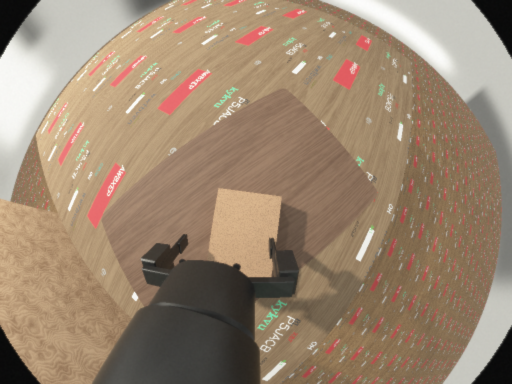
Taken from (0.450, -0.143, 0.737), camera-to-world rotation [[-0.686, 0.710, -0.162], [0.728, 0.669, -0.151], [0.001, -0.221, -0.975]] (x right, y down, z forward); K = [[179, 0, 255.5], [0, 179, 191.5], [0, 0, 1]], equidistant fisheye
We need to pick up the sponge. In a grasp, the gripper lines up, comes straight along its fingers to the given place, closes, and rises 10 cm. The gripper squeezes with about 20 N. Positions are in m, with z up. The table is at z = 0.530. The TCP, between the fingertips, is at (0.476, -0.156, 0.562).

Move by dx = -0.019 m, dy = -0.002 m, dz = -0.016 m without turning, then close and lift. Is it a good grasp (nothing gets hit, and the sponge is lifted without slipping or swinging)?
Yes.

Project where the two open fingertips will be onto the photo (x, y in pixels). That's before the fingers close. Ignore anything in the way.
(203, 225) and (278, 227)

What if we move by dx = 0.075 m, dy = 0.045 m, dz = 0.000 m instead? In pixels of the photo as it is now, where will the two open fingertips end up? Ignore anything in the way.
(175, 313) and (249, 322)

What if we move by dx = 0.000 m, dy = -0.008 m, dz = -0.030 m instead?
(192, 233) and (261, 236)
